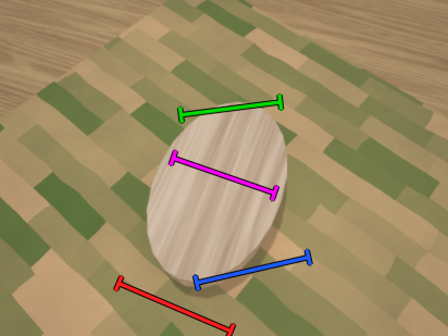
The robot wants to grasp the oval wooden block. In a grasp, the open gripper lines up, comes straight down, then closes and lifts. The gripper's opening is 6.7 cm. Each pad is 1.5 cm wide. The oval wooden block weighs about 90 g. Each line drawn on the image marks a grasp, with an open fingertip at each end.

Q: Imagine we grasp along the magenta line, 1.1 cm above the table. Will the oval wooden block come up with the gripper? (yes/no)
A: no
